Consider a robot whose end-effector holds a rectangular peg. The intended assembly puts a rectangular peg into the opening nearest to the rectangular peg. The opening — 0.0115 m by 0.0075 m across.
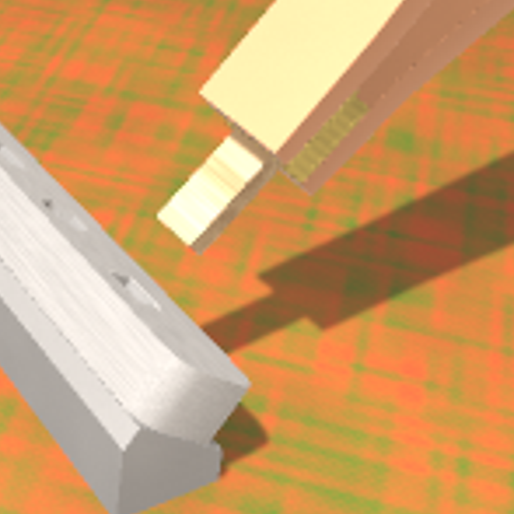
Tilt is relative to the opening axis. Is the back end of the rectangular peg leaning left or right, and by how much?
Right, 7.0°
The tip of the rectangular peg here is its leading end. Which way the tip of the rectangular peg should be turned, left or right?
It should be turned to the right.
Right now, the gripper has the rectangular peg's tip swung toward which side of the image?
Left
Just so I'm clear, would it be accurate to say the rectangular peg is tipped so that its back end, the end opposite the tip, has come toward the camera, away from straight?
No
